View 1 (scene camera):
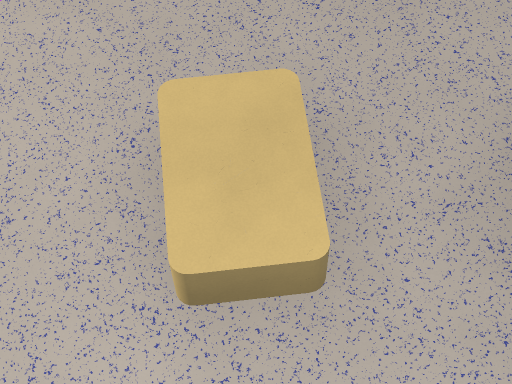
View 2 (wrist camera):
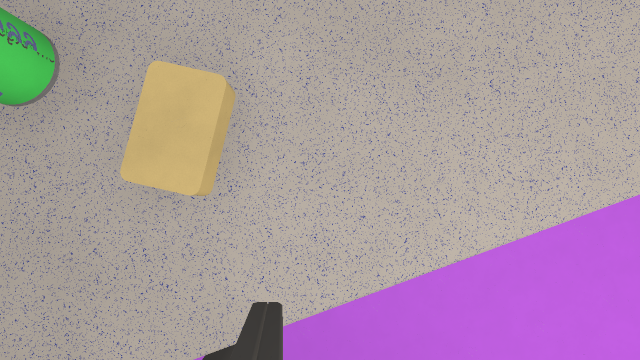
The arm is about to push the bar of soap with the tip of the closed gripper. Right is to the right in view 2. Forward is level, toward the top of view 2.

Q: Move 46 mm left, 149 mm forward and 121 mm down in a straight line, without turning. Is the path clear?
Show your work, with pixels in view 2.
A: Path of the gripper's tip: (268, 310) to (232, 40)
Height above the table: 152 mm to 31 mm
Nothing is in the way.
Answer: Yes
